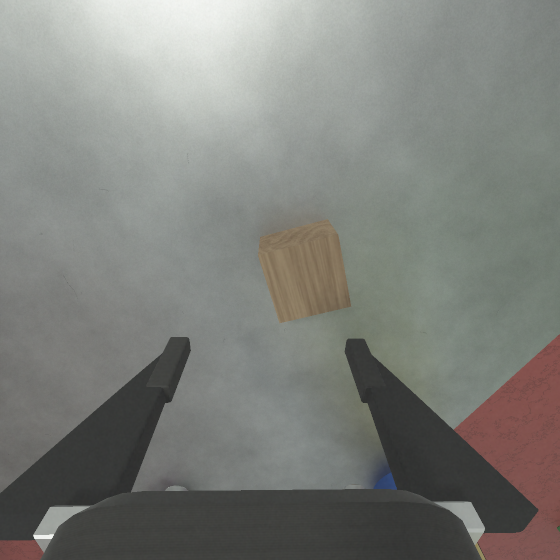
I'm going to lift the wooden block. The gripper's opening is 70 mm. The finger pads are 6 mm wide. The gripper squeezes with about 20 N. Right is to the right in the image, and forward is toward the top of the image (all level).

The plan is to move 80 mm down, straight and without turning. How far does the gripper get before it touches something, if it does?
About 51 mm

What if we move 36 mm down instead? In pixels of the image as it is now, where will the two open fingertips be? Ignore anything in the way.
(206, 302) and (330, 304)

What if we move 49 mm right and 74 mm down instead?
(290, 273) and (391, 275)

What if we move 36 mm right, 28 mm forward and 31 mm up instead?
(267, 333) and (486, 335)

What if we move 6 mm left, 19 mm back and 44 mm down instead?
(202, 322) and (316, 324)

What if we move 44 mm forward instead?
(174, 251) and (356, 254)

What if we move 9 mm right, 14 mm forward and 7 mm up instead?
(202, 327) and (373, 329)

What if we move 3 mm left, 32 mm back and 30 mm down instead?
(206, 354) and (324, 355)

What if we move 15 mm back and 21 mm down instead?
(204, 342) and (333, 343)
